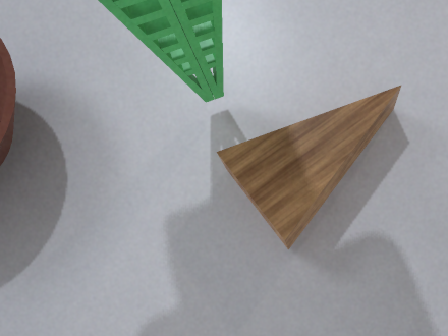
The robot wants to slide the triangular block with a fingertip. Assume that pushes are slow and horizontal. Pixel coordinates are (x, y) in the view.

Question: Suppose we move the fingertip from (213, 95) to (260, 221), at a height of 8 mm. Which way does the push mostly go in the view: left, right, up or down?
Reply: down

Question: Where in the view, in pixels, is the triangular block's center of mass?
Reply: (303, 166)

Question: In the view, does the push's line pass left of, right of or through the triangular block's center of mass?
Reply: Left of it

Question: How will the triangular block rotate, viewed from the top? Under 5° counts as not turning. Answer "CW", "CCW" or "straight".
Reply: CCW
